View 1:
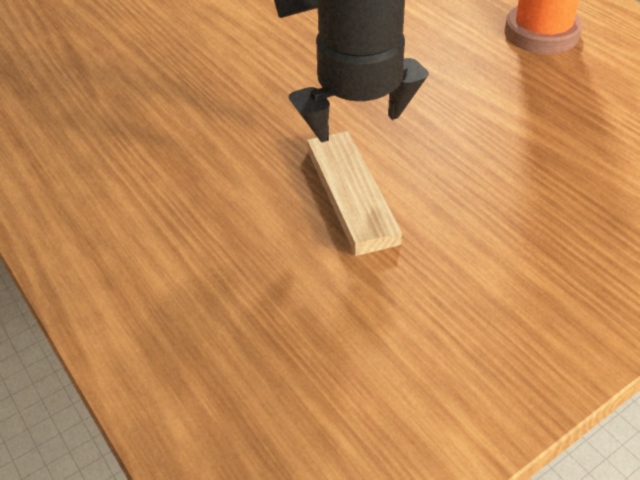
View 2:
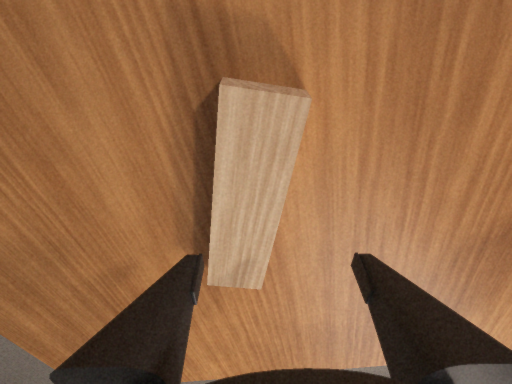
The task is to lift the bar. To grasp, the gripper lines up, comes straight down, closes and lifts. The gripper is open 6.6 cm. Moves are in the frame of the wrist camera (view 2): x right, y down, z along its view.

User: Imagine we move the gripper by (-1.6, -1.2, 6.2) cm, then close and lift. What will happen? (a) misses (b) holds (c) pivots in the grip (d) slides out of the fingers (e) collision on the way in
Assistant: b

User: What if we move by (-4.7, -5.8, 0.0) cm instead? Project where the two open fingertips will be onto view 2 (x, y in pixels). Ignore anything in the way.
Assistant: (97, 128) and (246, 127)

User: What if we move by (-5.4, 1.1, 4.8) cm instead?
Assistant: (133, 256) and (238, 256)

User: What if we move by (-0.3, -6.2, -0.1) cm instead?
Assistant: (195, 119) and (345, 118)

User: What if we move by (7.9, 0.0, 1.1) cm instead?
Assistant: (370, 253) and (505, 252)

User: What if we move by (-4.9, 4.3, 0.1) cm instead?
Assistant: (94, 356) and (242, 355)

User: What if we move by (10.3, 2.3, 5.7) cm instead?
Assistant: (375, 271) and (473, 270)
